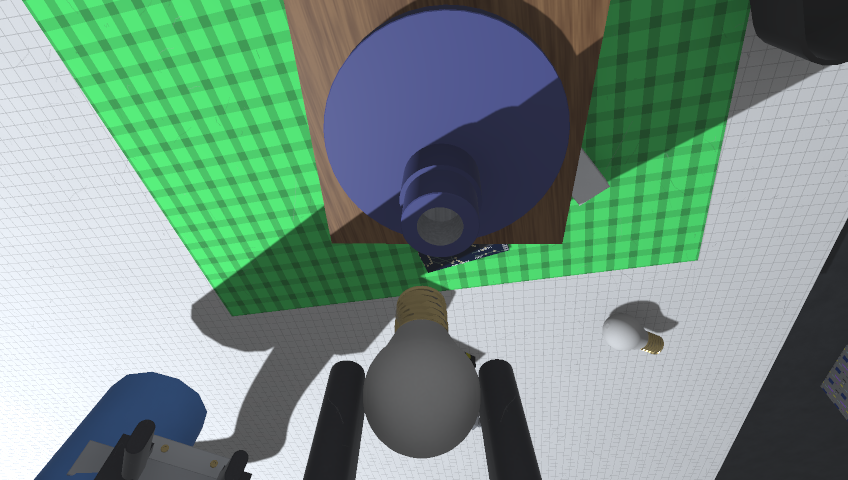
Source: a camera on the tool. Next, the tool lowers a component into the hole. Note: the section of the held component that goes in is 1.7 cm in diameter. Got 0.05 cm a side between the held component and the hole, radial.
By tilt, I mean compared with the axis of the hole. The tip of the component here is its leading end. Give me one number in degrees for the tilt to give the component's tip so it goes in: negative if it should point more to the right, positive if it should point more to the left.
-3°
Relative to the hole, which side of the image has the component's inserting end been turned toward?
Left
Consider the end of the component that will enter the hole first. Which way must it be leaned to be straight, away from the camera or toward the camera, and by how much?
Toward the camera, 6°
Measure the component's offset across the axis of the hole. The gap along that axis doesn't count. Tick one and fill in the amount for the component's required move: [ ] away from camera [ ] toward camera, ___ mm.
Toward camera, 7.7 mm
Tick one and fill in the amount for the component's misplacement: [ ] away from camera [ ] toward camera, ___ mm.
Away from camera, 7.7 mm
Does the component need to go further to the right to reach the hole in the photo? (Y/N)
Y
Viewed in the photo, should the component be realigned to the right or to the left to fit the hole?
Right
